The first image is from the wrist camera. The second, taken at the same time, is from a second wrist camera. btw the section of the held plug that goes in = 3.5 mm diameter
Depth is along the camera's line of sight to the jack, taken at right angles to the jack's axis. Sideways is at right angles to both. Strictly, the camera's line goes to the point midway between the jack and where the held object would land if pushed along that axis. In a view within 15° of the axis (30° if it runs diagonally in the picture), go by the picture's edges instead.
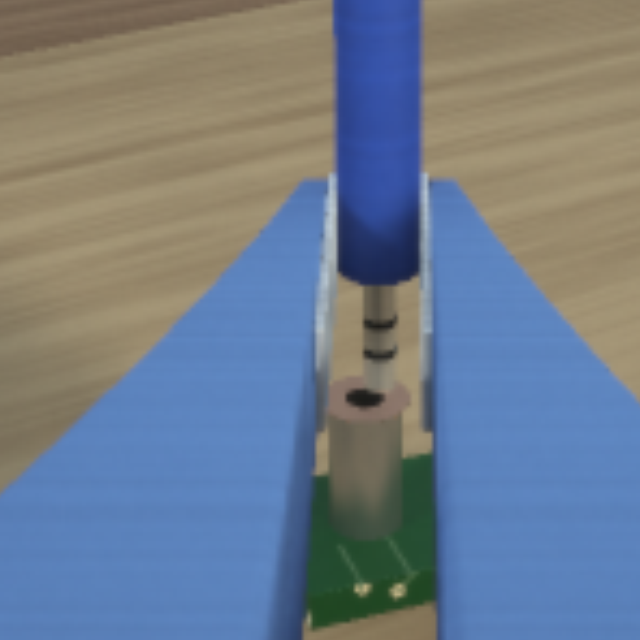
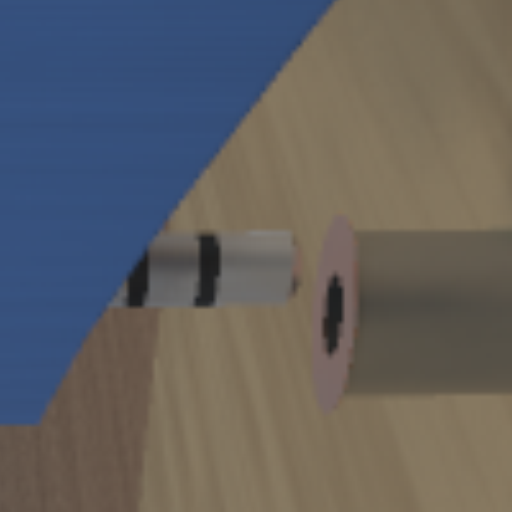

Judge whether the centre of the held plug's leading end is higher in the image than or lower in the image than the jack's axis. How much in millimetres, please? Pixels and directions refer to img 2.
2.3 mm higher

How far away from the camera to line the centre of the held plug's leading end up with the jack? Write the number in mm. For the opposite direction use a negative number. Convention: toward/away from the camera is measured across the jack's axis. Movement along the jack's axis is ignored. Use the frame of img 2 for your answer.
0.7

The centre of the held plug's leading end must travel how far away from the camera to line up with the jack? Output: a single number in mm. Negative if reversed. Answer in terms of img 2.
0.7
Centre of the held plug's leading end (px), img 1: (379,388)
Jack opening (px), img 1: (365,398)
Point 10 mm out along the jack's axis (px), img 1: (364,314)
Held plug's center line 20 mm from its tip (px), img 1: (378,213)
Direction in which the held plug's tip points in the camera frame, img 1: [0.00, 0.93, 0.36]
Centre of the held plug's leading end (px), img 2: (296,268)
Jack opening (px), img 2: (333,315)
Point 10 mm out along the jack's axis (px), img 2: (139,318)
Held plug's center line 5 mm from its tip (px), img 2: (197,269)
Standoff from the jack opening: 2.3 mm
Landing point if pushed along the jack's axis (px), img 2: (340,267)
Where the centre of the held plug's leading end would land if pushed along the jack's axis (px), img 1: (380,407)
